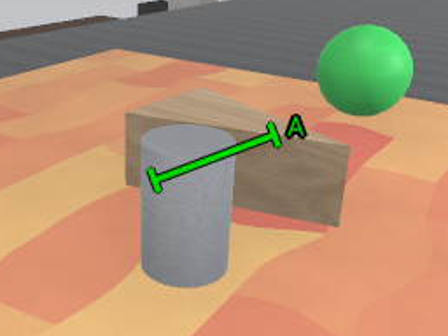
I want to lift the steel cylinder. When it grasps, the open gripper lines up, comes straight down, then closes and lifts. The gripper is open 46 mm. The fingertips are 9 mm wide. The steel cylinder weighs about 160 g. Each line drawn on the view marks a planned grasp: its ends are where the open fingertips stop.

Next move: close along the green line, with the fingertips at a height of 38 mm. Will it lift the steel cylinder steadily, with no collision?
No.
